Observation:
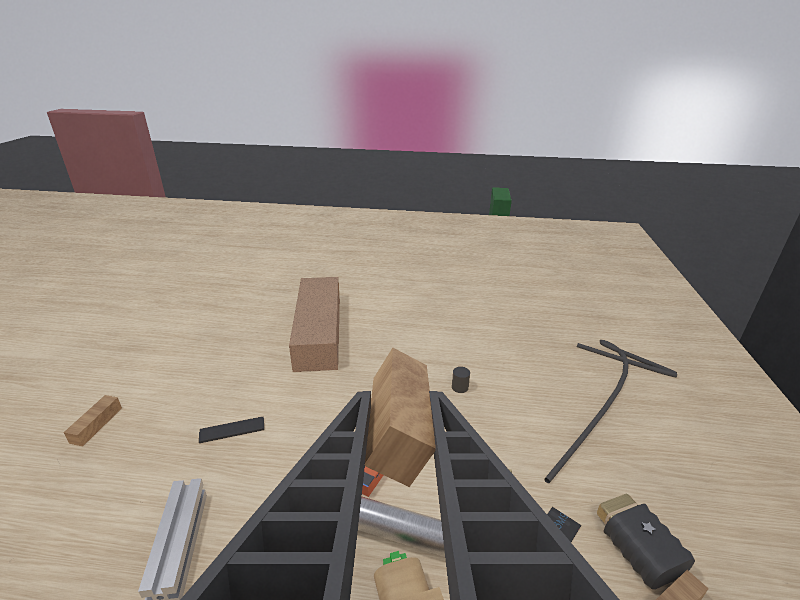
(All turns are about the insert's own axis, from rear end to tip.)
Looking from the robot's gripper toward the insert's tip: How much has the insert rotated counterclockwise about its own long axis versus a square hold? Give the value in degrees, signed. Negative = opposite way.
-30
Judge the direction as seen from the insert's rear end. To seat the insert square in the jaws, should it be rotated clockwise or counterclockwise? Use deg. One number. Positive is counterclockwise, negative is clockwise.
30
